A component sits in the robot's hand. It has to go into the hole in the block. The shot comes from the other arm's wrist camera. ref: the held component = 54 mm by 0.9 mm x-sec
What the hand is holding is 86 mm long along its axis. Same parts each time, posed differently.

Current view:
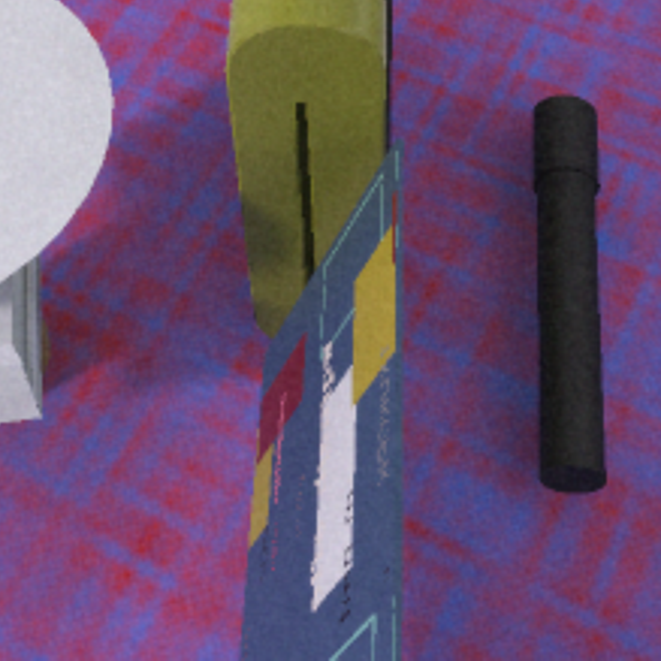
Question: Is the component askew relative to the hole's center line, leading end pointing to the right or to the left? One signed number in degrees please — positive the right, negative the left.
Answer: 1

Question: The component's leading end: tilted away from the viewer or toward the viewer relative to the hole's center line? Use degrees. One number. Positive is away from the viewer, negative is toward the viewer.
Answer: 3

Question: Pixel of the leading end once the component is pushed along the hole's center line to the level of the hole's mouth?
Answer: [328, 230]

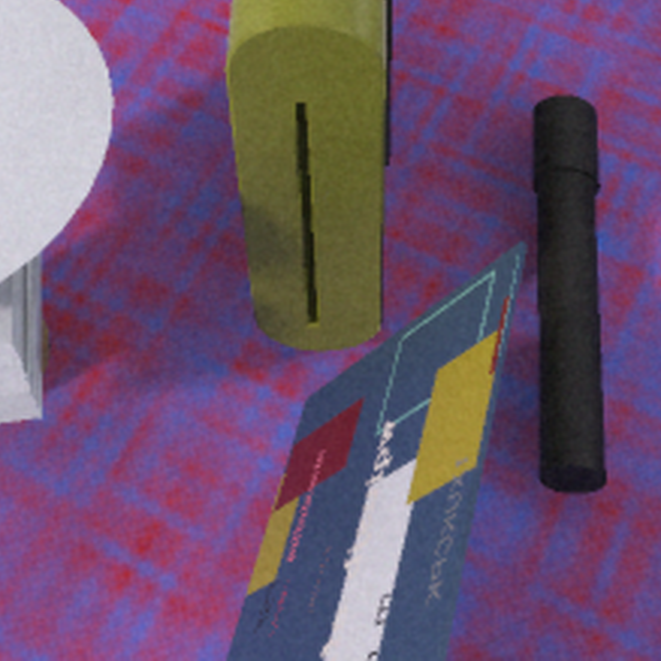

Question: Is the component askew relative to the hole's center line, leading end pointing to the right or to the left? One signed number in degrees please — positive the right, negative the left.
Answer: 14

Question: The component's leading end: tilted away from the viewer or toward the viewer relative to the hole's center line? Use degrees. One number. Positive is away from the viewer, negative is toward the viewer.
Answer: 4

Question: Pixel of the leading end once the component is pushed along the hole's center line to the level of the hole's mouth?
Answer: [405, 233]

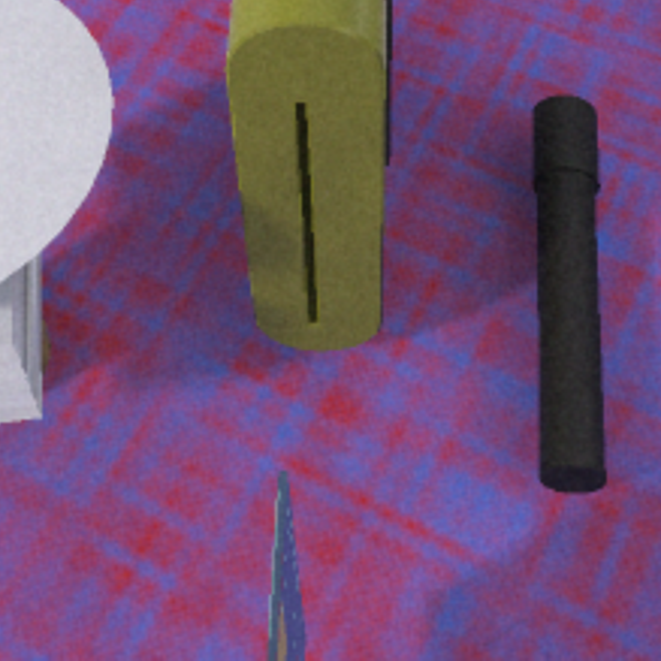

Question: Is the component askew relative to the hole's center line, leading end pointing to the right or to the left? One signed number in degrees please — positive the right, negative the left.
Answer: 1

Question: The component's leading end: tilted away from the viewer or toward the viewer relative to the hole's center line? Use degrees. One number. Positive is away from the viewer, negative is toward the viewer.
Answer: -2

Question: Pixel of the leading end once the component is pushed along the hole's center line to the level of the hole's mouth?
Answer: [307, 226]

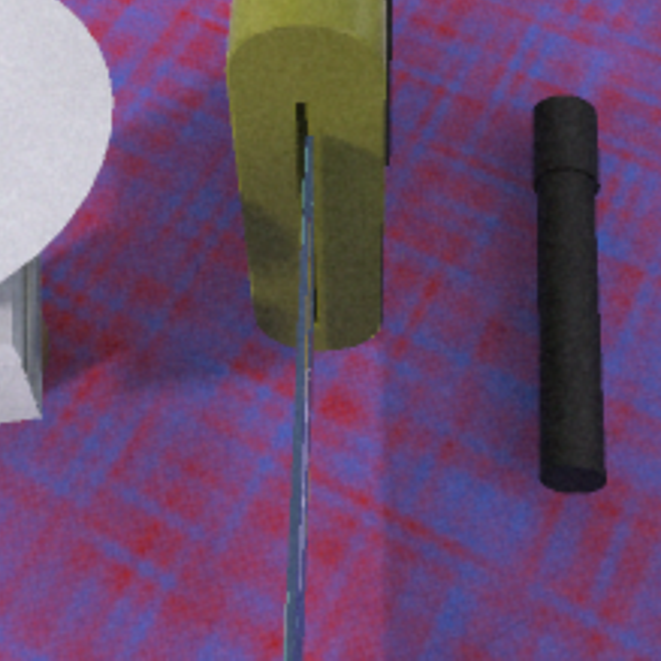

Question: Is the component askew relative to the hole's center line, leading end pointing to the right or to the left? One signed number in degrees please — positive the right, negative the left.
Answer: 0

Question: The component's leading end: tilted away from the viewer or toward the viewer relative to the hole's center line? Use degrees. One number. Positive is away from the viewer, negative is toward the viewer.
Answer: 1

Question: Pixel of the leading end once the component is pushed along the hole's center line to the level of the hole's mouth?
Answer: [310, 243]

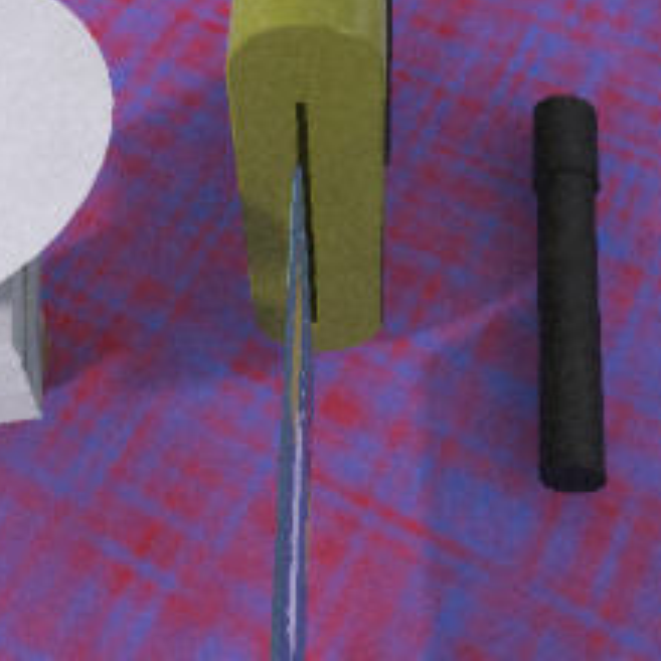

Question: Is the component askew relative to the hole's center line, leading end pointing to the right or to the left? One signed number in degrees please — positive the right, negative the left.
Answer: 0

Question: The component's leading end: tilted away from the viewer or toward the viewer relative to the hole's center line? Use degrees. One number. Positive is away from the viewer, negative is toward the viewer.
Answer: 0

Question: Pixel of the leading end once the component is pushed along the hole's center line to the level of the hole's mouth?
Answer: [307, 226]

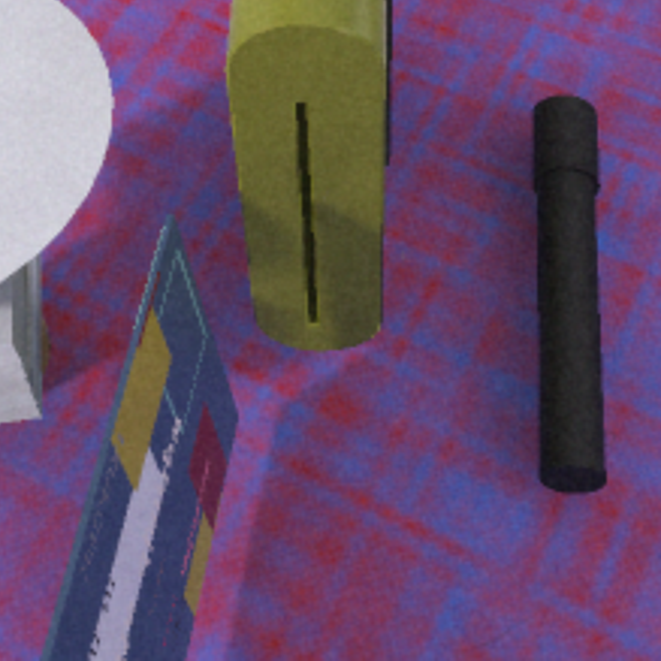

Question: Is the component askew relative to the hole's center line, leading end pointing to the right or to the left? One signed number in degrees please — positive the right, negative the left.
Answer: 8

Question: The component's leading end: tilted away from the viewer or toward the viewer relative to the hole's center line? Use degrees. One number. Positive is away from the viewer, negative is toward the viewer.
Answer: -1

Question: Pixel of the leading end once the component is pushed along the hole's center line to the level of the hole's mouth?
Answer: [213, 256]
